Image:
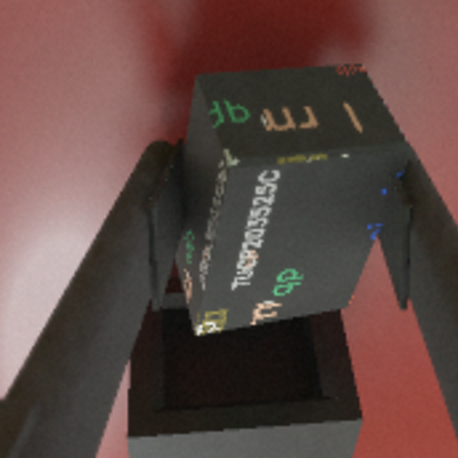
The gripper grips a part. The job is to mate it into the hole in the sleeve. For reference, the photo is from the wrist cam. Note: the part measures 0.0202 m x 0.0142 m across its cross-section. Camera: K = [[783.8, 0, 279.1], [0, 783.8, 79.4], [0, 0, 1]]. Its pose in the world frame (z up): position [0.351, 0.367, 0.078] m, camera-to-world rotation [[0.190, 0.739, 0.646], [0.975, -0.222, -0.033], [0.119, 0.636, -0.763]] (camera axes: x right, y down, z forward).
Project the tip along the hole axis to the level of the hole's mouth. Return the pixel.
[252, 323]
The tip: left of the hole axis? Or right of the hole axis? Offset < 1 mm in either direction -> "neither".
Right
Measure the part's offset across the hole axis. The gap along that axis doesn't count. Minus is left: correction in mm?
-1.5 mm
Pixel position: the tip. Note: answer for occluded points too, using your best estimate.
[257, 277]
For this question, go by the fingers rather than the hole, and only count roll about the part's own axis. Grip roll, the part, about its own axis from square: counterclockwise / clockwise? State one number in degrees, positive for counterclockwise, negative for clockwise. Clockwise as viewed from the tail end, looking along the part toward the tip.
18
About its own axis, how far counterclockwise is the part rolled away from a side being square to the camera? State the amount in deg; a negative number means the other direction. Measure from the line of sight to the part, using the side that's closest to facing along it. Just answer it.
29
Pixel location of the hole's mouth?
[240, 344]
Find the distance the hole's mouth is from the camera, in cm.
11.3 cm
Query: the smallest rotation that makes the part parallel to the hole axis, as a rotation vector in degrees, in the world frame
[0, -1, 6]
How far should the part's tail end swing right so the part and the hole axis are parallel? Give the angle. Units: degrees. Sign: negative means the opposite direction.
-6
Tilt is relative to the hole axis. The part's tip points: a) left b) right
a
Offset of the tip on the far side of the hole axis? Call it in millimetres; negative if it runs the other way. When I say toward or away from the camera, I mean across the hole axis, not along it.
3.5
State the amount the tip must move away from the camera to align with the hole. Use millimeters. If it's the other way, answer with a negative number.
-3.5
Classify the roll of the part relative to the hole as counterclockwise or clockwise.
Counterclockwise
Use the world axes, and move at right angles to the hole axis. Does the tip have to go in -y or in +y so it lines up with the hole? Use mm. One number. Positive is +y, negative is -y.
-2.0
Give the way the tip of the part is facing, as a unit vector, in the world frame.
[0.93, -0.37, -0.02]
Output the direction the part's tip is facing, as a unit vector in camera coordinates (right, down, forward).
[-0.18, 0.76, 0.63]
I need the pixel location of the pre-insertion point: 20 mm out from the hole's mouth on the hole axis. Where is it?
[247, 251]
